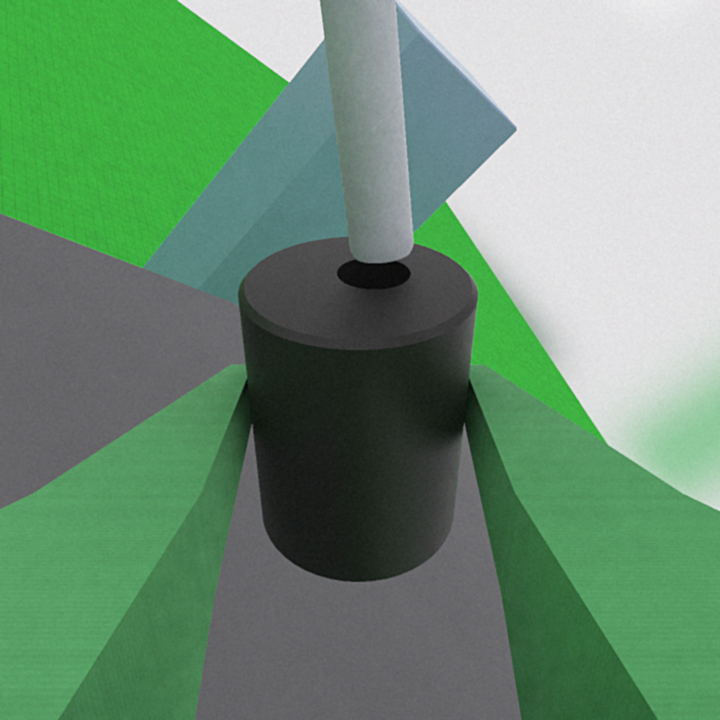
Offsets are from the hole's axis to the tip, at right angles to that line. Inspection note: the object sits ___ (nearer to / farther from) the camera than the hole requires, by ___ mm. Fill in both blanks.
Farther from, 2.3 mm
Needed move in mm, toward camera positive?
2.3 mm
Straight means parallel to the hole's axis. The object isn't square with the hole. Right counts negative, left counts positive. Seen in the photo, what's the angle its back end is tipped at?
7°
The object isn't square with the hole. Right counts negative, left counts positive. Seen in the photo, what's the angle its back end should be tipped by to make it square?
-7°
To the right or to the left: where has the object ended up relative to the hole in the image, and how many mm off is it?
To the right, 1.3 mm
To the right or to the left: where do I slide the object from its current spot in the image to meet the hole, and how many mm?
To the left, 1.3 mm
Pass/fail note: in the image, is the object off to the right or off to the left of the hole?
Off to the right
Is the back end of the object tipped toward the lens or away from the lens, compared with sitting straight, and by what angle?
Away from the lens, 5°
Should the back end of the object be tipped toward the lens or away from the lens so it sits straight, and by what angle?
Toward the lens, 5°
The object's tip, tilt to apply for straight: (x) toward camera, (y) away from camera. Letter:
y
